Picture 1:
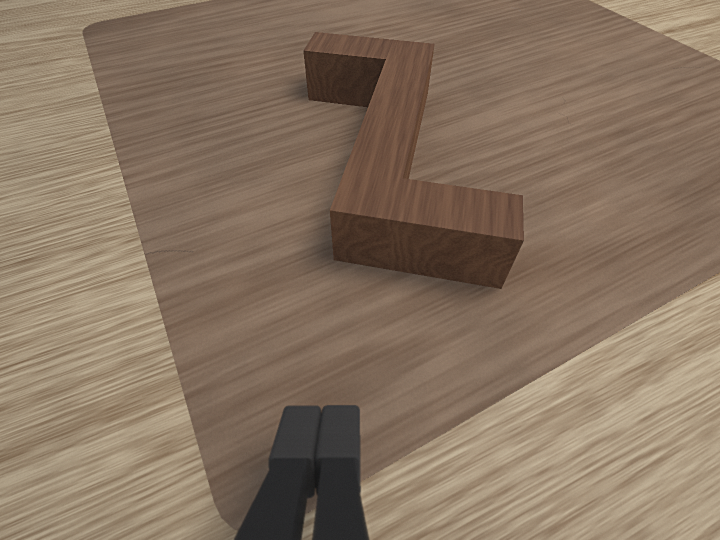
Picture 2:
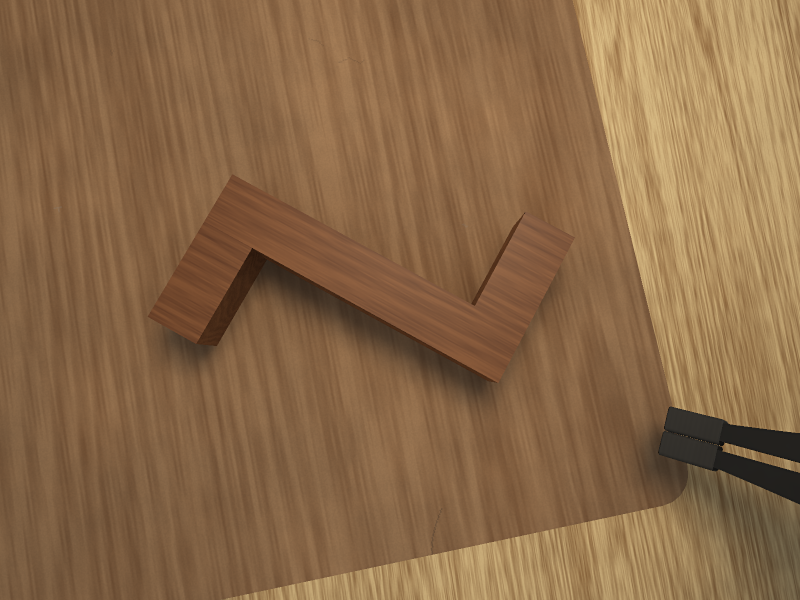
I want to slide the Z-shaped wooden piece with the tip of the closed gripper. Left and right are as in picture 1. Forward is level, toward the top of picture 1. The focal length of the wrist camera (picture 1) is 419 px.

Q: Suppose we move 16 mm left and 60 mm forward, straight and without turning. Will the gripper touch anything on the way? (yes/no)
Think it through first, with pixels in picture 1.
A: Path of the gripper's tip: (322, 423) to (287, 254)
Height above the table: 22 mm to 22 mm
Nothing is in the way.
Answer: no
